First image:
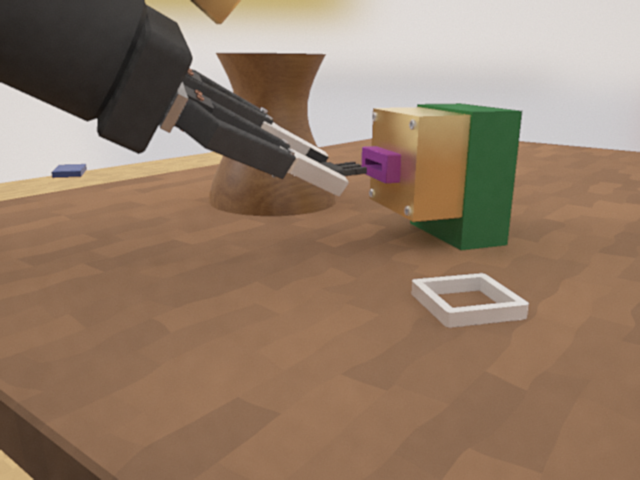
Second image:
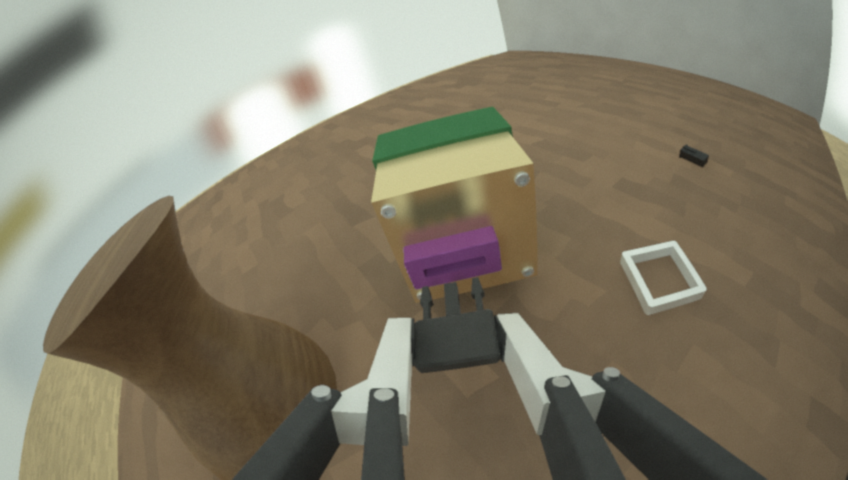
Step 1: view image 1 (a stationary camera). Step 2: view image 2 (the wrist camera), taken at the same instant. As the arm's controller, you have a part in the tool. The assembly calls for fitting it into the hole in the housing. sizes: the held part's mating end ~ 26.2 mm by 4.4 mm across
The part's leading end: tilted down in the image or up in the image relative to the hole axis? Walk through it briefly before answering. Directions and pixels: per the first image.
Leading end at [360, 167]
10 mm back along its center line: [346, 169]
If it were straight, that would be at [346, 168]
The difference has a component of 1.1 px down in the image
At about 1.51 px/mm, that's 1.1 / 1.51 = 0.7 mm
Its back end leans asin(0.7 / 10) = 4° that way, so its leading end points up in the image
Final answer: Up

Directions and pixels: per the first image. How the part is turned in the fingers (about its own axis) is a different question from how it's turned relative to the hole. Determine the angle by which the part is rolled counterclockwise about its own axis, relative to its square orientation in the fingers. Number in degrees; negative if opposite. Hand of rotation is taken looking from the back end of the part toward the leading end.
14

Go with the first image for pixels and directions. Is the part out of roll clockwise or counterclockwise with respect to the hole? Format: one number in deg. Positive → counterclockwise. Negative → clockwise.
0

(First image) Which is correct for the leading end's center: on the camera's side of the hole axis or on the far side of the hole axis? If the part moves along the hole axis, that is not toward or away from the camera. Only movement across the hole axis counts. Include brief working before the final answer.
The first image: leading end at [360, 167], hole at [373, 164]
The second image: leading end at [450, 285], hole at [454, 267]
Let g be the gap along the axis, d the offset away from the first image's camera, and s the offset downward in the first image
s ≈ 1.4 mm
In the first image it looks 8.6 mm out along the axis: 0.91 g + 0.42 d = 8.6
In the second image it looks -2.9 mm across the axis (right is positive): -0.97 d + 0.25 s = -2.9
Solving: g = 7.9 mm, d = 3.4 mm
Final answer: Far side

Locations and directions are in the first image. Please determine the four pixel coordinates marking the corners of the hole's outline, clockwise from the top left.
[365, 157], [382, 163], [381, 171], [365, 165]

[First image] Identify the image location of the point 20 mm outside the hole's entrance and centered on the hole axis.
[345, 166]

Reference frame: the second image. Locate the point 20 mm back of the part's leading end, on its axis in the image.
[454, 327]

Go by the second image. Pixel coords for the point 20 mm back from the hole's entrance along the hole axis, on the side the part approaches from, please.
[461, 303]

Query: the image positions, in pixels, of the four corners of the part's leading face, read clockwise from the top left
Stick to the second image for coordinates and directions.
[422, 286], [478, 276], [479, 283], [424, 292]

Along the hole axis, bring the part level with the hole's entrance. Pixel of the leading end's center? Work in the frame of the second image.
[448, 271]

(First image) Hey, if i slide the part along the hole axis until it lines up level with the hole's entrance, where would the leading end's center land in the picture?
[371, 166]
